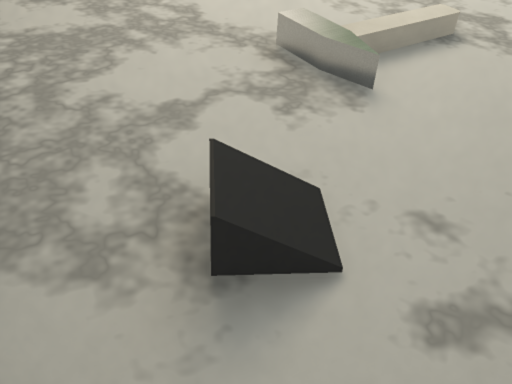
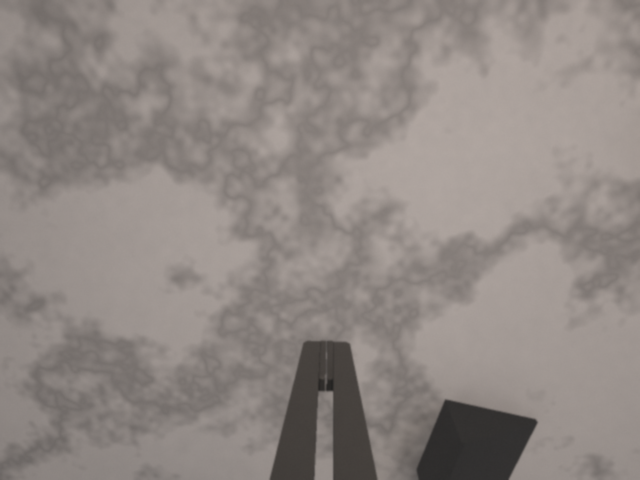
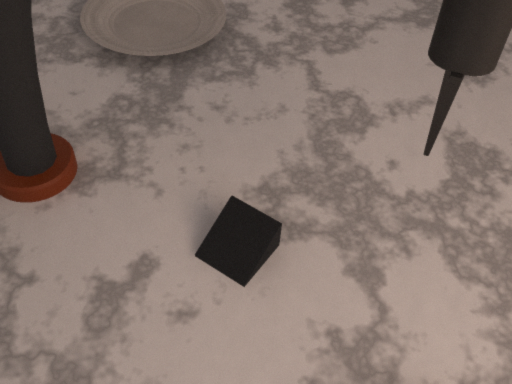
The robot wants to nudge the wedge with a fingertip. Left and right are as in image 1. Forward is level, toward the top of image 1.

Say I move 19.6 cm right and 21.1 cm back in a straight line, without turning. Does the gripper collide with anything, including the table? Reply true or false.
false
